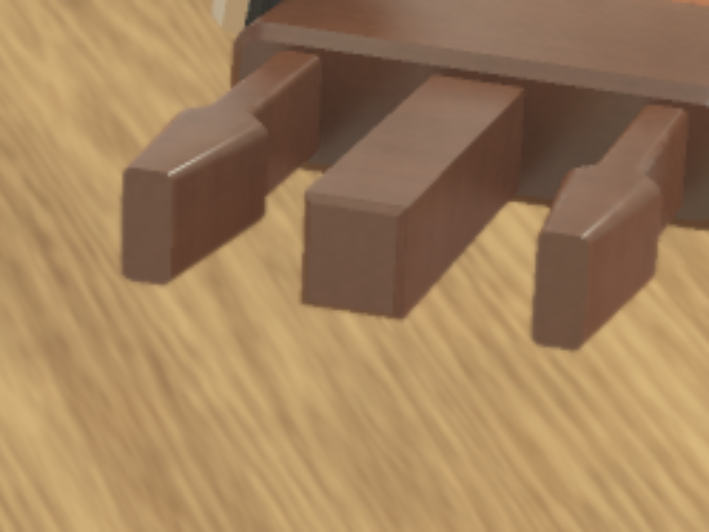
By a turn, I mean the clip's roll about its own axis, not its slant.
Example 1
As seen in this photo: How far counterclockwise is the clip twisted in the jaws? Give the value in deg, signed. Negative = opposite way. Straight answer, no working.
17

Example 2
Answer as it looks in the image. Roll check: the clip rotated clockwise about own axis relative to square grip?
No

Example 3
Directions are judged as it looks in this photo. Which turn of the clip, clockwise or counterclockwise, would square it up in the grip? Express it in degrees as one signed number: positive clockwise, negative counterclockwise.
17

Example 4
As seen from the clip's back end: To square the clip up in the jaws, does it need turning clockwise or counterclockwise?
Counterclockwise
